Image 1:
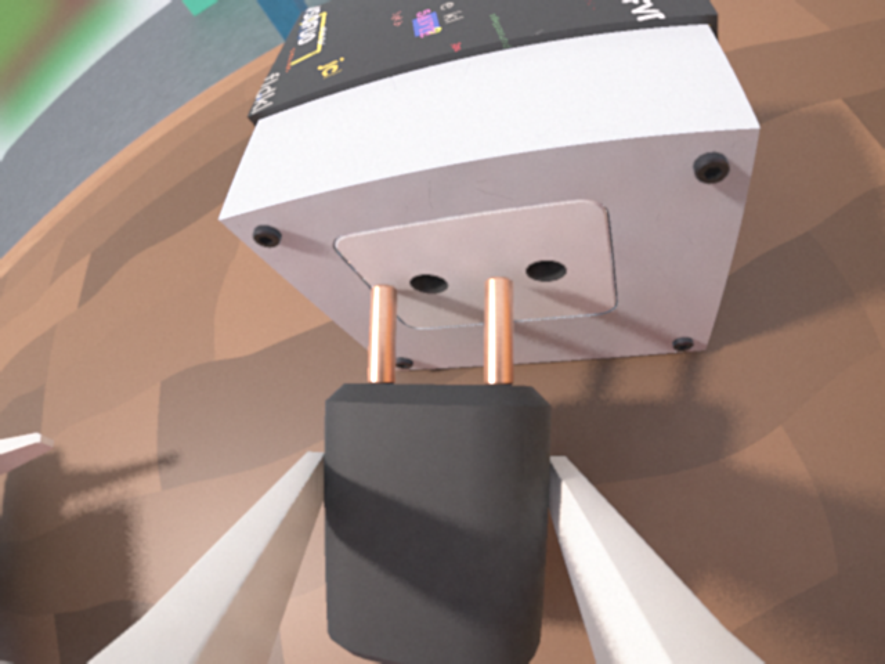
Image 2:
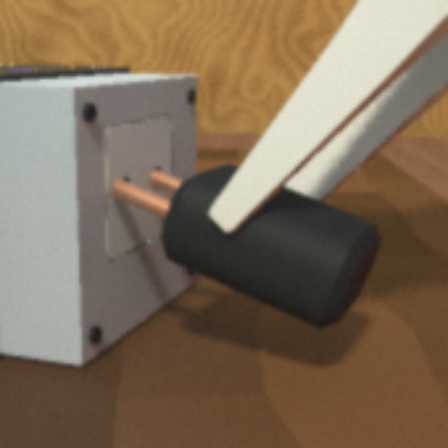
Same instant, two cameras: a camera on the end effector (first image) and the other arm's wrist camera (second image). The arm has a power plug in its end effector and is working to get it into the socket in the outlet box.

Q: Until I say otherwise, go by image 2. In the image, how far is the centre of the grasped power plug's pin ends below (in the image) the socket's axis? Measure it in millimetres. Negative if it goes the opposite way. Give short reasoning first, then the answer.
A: Leading end at (134, 181), socket at (142, 183)
Gap along the axis ≈ 1.1 mm
Pushed straight in, it lands at (130, 181)
Its miss has a component of 1.7 px up in the image
Scale that way ≈ 4.07 px/mm
Offset = 1.7 / 4.07 = 0.4 mm
Final answer: -0.4
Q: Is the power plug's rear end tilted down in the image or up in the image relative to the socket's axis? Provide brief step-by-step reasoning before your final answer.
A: Leading end at (134, 181)
50 mm back along its center line: (322, 263)
If it were straight, that would be at (338, 197)
The difference has a component of 66.8 px down in the image
At about 4.45 px/mm, that's 66.8 / 4.45 = 15.0 mm
Its rear end leans asin(15.0 / 50) = 17° that way, so its leading end points up in the image
Final answer: down
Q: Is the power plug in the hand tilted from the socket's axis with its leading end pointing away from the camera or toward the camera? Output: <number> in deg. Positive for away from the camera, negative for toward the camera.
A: -1
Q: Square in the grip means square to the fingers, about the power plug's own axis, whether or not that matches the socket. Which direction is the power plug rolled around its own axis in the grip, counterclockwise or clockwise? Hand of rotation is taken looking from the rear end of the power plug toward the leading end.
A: counterclockwise
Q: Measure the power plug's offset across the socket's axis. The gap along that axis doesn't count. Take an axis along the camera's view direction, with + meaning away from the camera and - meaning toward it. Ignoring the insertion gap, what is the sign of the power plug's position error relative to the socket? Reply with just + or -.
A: -
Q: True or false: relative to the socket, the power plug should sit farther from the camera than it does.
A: True
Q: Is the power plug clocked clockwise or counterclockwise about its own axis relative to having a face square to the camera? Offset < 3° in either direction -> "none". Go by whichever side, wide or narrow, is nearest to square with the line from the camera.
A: counterclockwise
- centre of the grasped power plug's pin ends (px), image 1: (439, 282)
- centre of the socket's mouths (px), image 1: (485, 277)
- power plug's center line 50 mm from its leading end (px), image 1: (434, 599)
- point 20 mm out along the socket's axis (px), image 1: (479, 401)
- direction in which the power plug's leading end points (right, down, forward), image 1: [0.02, -0.99, 0.13]
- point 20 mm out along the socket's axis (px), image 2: (217, 189)
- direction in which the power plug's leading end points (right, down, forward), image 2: [-0.89, -0.39, 0.25]
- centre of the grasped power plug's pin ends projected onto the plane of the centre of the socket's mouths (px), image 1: (440, 276)
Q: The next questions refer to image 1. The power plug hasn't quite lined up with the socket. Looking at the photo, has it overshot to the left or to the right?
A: It has overshot to the left.
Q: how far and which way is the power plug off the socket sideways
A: 7.1 mm left
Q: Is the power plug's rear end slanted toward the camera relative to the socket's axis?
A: no
